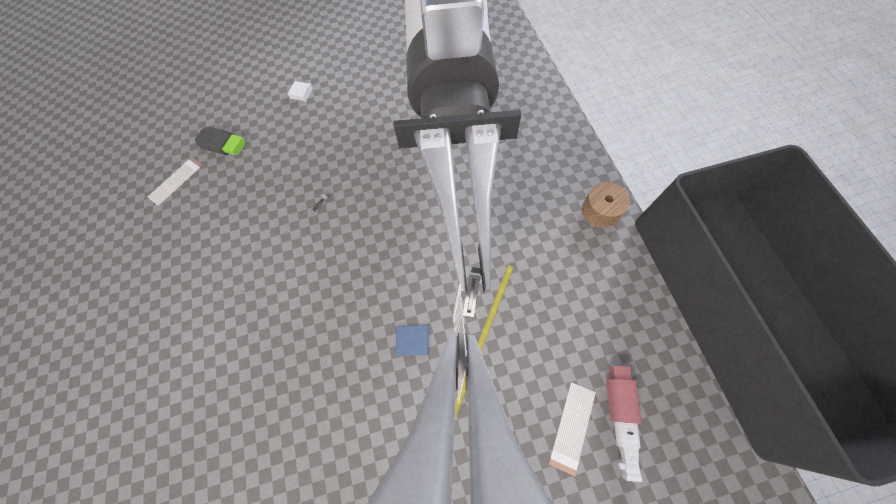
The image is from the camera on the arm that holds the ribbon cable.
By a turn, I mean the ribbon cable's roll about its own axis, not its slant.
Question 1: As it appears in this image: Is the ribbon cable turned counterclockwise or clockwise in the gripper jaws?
Clockwise

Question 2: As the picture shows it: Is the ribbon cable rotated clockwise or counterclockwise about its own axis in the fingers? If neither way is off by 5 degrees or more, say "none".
Clockwise
